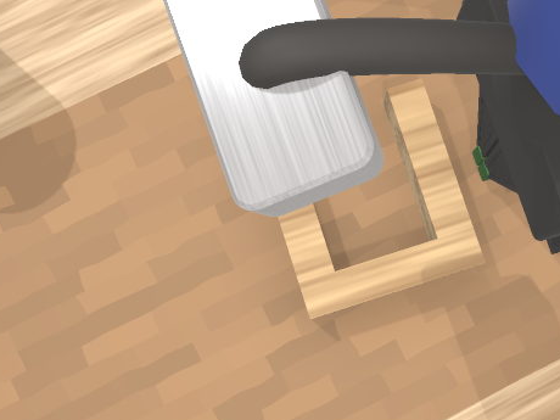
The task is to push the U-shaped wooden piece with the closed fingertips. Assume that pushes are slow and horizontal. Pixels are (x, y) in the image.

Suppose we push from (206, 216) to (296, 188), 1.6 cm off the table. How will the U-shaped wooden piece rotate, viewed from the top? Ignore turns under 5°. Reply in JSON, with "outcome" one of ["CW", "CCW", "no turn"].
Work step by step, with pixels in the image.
In the image, it goes mostly right.
The center of mass is at (370, 216).
The push's line passes above the center of mass.
Pushing right, above the center of mass, turns it clockwise.
Answer: {"outcome": "CW"}
